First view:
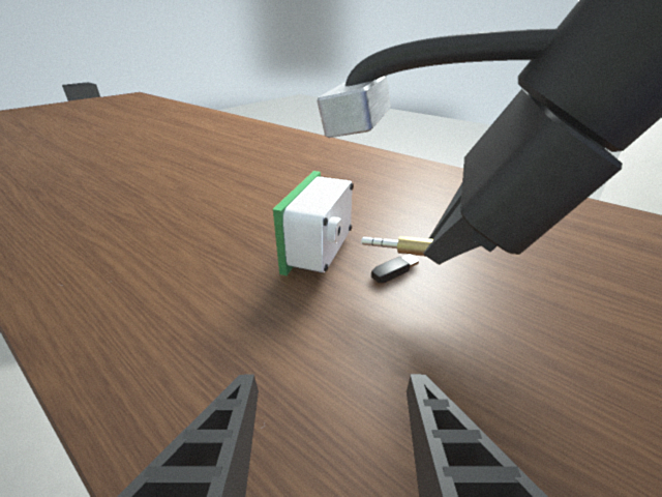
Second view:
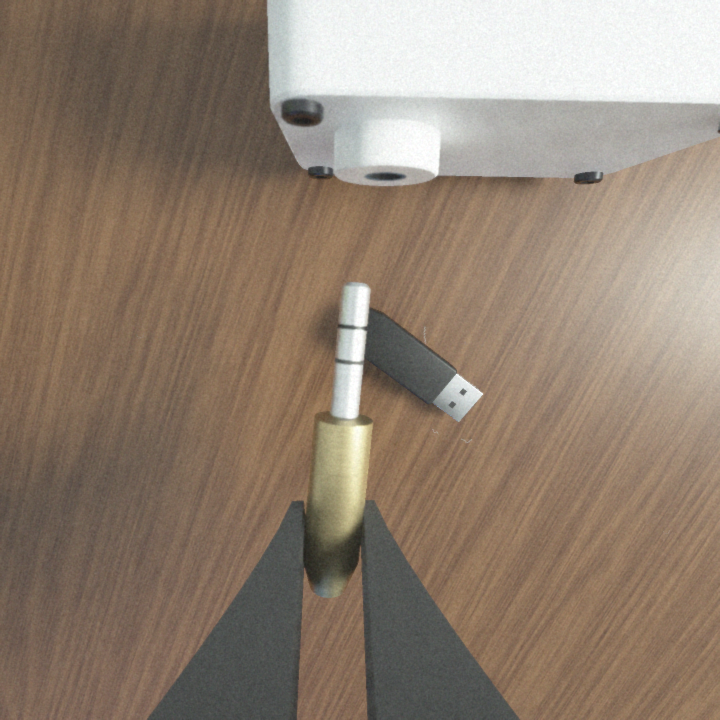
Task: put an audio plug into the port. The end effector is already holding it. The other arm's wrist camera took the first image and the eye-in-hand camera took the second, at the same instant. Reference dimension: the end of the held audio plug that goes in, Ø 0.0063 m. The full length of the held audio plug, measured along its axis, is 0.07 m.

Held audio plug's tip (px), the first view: [362, 240]
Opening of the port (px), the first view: [339, 230]
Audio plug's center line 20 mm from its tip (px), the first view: [386, 243]
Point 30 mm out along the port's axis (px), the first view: [374, 237]
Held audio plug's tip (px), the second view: [356, 283]
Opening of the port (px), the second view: [385, 176]
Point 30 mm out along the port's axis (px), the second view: [380, 325]
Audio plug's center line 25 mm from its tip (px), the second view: [345, 396]
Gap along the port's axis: 21.2 mm
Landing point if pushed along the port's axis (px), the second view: [358, 178]
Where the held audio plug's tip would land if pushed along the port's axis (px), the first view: [337, 236]

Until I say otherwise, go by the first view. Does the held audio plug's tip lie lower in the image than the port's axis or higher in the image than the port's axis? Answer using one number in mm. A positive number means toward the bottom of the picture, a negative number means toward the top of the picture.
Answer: 4.7

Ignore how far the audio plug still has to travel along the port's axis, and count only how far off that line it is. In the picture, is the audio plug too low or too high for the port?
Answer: It's too low in the picture.

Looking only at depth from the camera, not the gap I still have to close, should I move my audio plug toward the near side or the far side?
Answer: Toward the far side.

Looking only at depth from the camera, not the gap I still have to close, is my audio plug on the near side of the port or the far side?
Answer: It's on the near side.

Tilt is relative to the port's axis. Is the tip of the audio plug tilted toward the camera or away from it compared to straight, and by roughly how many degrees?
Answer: Away from the camera, 8°

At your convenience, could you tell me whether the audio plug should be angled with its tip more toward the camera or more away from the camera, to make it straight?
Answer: Toward

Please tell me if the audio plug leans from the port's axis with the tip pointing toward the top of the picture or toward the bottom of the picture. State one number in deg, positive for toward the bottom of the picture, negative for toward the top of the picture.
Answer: 4

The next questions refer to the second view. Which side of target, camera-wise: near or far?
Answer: Far.

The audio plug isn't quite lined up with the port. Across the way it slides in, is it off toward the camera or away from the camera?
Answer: away

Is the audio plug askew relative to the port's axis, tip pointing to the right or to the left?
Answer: Right

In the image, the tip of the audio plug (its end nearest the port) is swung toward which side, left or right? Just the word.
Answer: right
